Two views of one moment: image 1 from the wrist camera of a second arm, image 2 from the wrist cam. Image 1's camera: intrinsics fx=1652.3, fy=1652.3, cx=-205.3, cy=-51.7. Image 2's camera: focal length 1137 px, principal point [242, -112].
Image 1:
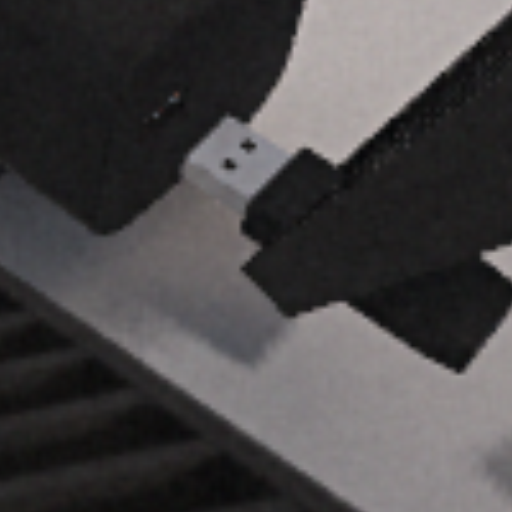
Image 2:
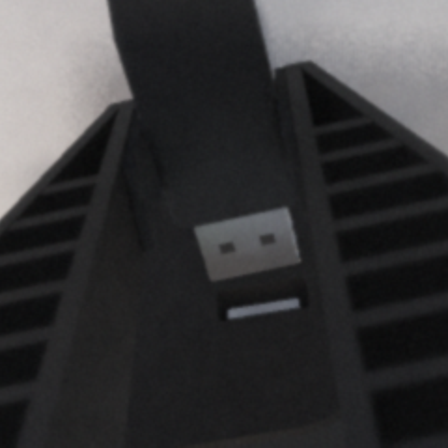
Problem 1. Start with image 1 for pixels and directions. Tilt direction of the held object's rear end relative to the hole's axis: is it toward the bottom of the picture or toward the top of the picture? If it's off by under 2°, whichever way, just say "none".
none

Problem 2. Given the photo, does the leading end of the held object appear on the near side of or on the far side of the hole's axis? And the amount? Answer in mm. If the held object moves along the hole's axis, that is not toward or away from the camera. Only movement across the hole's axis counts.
0 mm

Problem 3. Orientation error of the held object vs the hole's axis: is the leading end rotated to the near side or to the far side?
near side
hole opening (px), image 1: [163, 115]
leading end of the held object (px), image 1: [204, 144]
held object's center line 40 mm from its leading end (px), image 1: [440, 298]
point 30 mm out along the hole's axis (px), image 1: [327, 226]
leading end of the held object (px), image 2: [254, 259]
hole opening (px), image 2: [262, 299]
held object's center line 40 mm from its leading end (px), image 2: [186, 24]
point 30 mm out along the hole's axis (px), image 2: [229, 141]
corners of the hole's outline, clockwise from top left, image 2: [215, 291], [305, 276], [309, 306], [218, 321]
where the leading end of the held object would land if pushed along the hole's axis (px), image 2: [261, 297]
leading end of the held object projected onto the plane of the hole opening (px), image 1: [163, 116]

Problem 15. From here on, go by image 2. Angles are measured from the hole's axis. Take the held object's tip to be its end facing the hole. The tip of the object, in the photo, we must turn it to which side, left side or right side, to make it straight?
left

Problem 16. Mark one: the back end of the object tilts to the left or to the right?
left
